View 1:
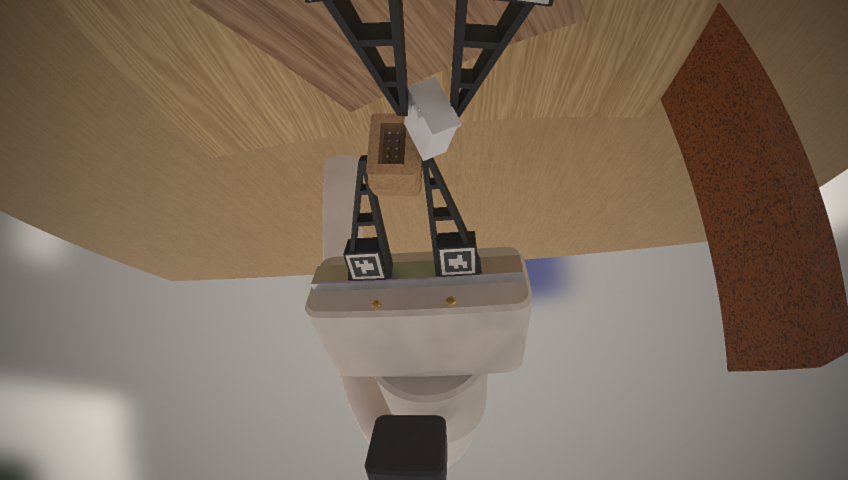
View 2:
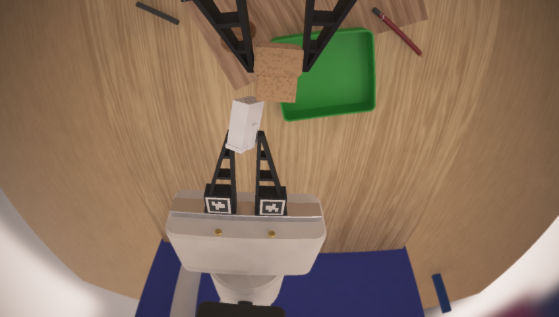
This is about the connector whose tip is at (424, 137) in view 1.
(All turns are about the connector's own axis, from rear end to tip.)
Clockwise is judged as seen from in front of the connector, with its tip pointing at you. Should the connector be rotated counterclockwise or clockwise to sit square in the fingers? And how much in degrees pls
Counterclockwise, 28°
